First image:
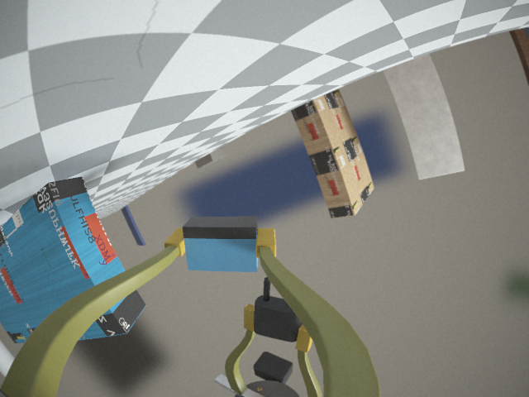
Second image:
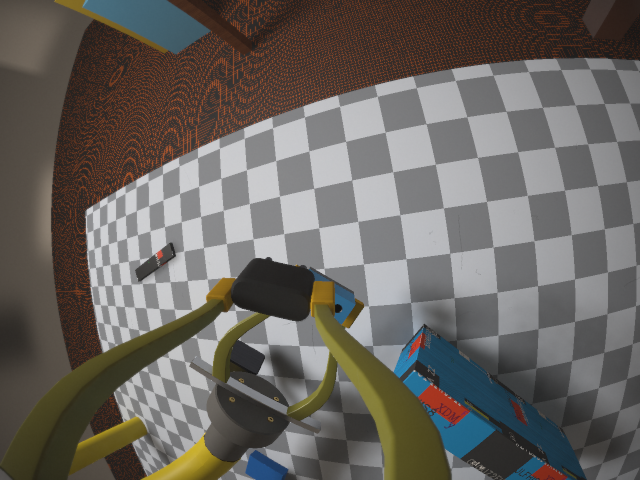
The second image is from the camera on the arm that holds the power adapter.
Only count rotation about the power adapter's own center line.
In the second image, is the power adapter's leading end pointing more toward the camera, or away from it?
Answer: Away

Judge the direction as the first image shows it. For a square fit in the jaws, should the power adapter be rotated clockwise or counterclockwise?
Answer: Clockwise
